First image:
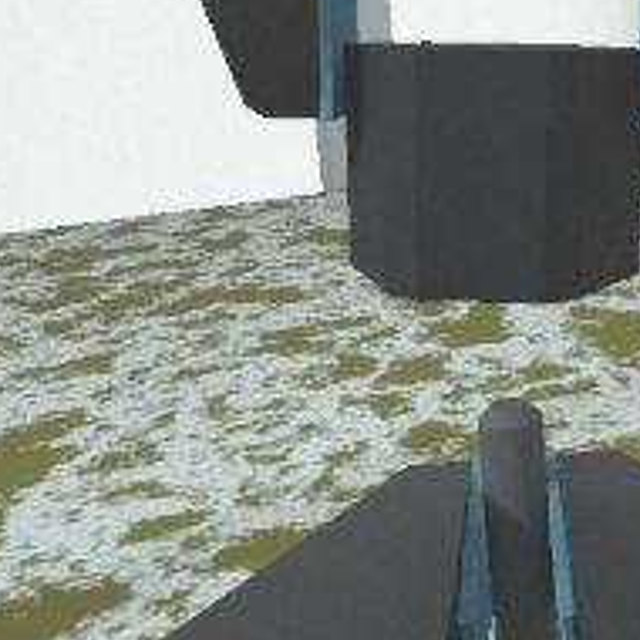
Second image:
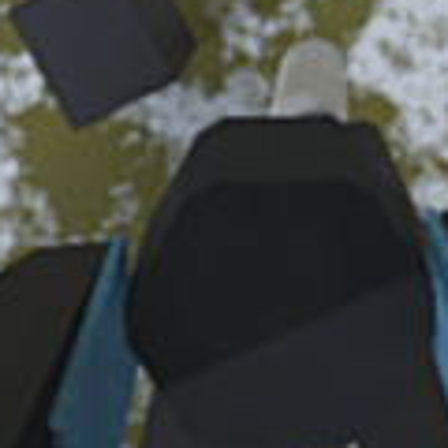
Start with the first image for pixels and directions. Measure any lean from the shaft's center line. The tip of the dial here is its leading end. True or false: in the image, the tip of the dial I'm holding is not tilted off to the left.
False

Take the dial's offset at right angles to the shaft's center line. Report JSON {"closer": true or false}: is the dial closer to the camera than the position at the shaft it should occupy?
{"closer": false}

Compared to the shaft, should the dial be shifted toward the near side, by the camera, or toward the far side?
Toward the near side, 3.7 mm.

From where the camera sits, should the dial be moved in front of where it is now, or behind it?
in front
